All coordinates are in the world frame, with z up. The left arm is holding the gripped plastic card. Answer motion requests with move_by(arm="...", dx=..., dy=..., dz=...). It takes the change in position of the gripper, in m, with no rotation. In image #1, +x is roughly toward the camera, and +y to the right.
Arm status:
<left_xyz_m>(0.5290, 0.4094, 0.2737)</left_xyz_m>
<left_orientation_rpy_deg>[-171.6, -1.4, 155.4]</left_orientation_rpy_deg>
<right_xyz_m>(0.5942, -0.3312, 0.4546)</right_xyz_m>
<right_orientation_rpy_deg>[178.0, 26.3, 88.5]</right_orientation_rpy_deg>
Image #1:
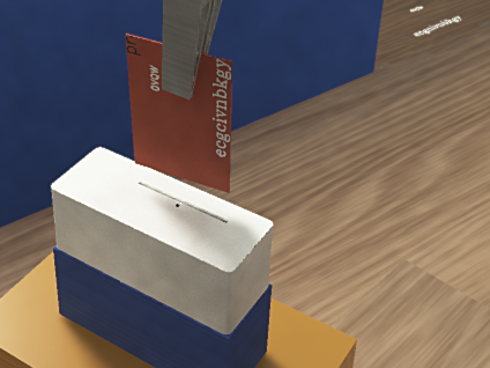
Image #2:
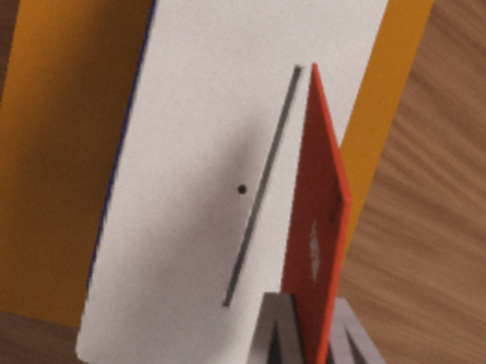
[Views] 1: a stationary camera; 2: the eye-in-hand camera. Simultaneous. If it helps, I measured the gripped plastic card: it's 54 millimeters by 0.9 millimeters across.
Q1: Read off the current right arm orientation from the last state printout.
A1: [178.0, 26.3, 88.5]
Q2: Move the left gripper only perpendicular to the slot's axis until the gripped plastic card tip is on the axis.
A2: move_by(arm="left", dx=0.0062, dy=0.0003, dz=0.0000)
